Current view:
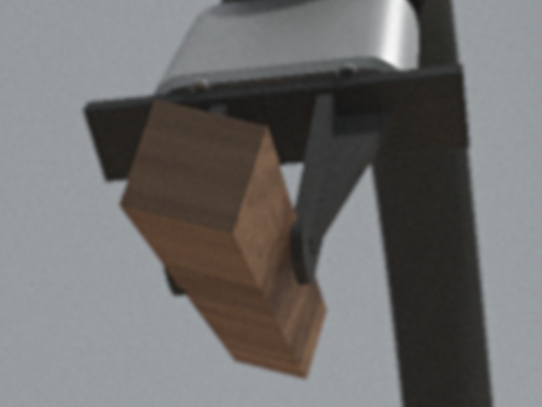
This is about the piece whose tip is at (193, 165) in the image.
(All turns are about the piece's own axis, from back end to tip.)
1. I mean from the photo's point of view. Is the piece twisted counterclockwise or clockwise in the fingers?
clockwise
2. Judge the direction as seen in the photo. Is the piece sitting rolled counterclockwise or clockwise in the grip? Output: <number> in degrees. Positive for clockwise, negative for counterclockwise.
18
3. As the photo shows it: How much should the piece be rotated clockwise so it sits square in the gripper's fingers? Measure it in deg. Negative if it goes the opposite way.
-18
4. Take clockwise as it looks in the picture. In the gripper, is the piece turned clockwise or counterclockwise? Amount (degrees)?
clockwise, 18°
